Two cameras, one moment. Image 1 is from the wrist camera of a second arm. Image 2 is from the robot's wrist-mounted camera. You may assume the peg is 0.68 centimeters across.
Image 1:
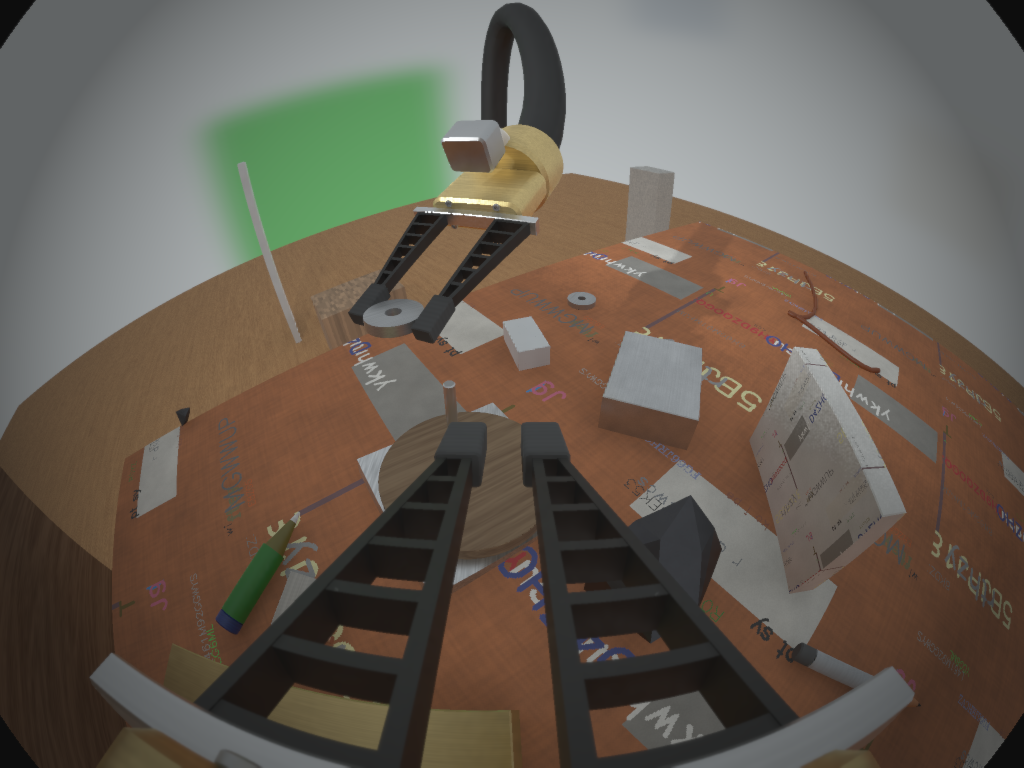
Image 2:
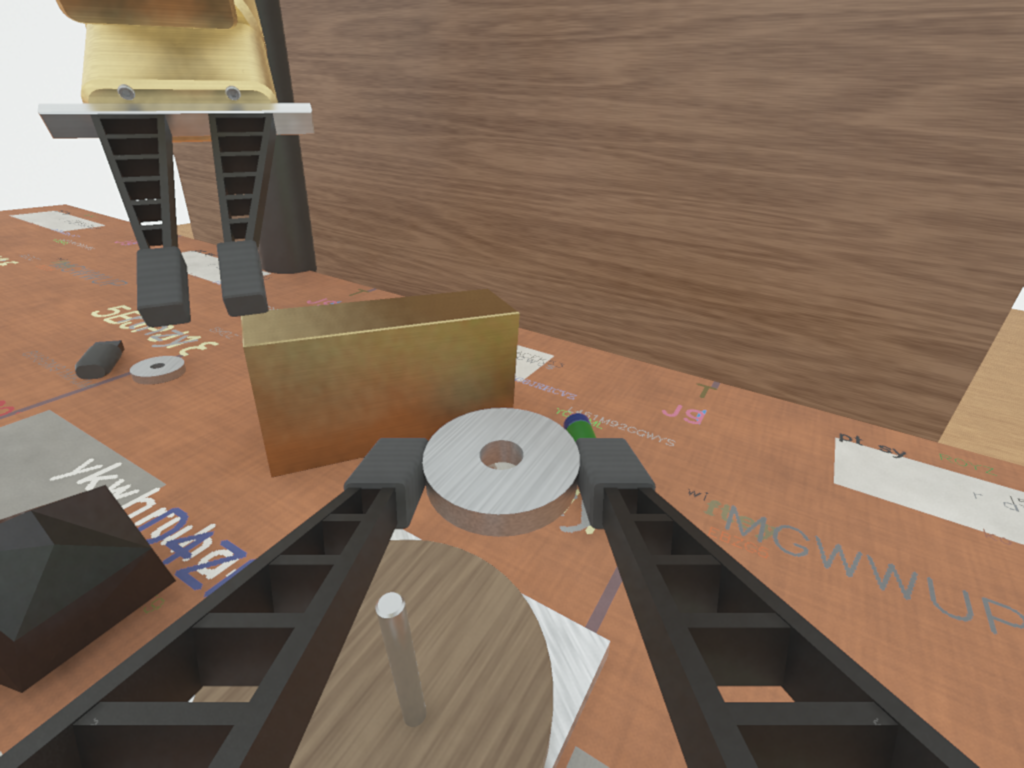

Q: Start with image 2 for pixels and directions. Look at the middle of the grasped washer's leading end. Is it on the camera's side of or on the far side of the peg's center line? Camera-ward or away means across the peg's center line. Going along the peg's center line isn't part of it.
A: far side
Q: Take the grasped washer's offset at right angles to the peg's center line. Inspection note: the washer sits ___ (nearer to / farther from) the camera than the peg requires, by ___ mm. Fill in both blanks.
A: Farther from, 1 mm
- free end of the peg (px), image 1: (449, 383)
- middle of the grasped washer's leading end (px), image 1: (394, 322)
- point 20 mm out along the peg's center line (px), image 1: (446, 351)
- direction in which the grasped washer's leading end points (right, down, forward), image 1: [-0.03, 0.80, 0.60]
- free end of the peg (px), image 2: (389, 603)
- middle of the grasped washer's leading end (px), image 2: (501, 477)
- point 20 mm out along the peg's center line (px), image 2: (377, 546)
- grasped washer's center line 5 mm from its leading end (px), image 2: (501, 458)
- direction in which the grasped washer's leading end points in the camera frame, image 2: [0.00, 0.83, 0.55]
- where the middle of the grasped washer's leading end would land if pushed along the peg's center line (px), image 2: (503, 579)
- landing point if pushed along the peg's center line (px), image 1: (402, 377)
